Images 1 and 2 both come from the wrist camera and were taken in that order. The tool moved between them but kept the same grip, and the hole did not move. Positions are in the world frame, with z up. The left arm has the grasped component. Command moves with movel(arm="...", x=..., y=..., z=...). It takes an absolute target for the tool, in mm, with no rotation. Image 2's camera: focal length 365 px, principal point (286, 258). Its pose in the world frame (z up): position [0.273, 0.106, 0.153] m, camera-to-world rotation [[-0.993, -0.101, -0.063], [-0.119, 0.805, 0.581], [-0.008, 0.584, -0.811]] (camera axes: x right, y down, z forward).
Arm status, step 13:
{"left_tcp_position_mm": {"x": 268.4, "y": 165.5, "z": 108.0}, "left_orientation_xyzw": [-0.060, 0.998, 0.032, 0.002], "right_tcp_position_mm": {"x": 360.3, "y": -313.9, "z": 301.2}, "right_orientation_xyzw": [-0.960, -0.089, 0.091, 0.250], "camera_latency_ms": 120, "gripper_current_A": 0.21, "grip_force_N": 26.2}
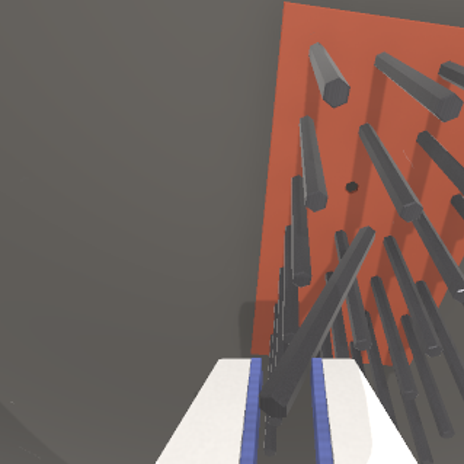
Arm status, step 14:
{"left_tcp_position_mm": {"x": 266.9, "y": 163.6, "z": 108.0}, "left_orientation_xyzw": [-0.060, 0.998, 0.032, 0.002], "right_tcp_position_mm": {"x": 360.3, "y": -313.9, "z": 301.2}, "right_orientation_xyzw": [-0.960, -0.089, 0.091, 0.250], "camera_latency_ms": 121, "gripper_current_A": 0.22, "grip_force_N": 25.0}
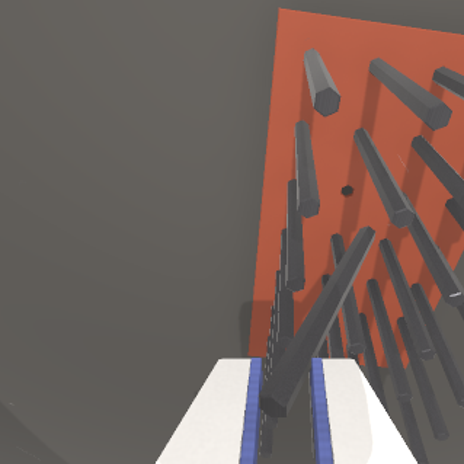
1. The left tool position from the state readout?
{"x": 266.9, "y": 163.6, "z": 108.0}
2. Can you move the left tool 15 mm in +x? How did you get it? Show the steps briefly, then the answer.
Now at {"x": 266.9, "y": 163.6, "z": 108.0}
Move by {"x": 15.0, "y": 0.0, "z": 0.0}
x: 266.9 + 15.0 = 281.9
y: 163.6 + 0.0 = 163.6
z: 108.0 + 0.0 = 108.0
Final answer: movel(arm="left", x=281.9, y=163.6, z=108.0)
